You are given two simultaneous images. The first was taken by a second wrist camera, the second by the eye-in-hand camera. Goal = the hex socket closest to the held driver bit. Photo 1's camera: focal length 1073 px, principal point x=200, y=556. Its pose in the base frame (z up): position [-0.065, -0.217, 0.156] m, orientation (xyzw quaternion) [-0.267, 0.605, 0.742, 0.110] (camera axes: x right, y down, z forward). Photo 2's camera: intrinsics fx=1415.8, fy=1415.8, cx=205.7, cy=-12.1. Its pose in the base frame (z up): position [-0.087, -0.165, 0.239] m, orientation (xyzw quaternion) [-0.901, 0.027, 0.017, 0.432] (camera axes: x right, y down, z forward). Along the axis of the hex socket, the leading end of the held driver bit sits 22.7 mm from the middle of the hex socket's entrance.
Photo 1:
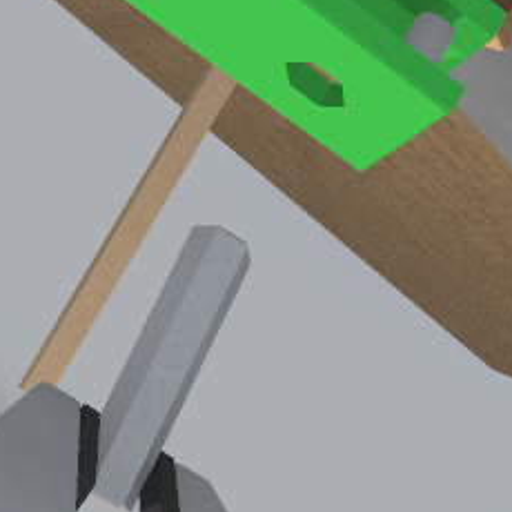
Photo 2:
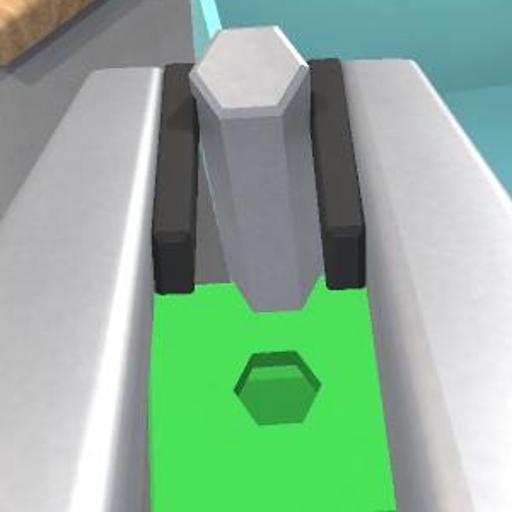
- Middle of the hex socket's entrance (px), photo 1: x=315, y=84
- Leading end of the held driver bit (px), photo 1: x=223, y=241
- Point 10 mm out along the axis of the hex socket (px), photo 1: x=275, y=153
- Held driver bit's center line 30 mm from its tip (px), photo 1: x=118, y=458
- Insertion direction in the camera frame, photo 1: [0.49, -0.87, 0.05]
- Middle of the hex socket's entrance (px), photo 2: x=277, y=387
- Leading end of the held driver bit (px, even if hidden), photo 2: x=276, y=275
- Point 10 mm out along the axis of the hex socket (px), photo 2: x=276, y=342
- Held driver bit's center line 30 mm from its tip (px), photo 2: x=253, y=108
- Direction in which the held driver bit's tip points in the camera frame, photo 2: [0.09, 0.57, 0.82]
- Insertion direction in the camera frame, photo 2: [0.05, 0.65, 0.76]
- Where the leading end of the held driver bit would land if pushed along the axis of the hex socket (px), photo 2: x=278, y=385
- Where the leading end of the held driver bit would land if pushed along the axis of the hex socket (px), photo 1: x=314, y=85

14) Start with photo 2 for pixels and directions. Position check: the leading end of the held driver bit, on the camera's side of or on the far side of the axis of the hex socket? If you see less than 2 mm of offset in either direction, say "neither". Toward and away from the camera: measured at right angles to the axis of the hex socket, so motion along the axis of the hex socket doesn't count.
neither

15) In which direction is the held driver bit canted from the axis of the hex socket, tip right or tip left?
Right

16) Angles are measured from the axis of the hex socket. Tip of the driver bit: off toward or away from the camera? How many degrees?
Away, 6°

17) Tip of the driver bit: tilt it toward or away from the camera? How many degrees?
Toward, 6°

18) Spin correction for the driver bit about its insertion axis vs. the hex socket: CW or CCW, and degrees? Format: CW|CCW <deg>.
CCW 3
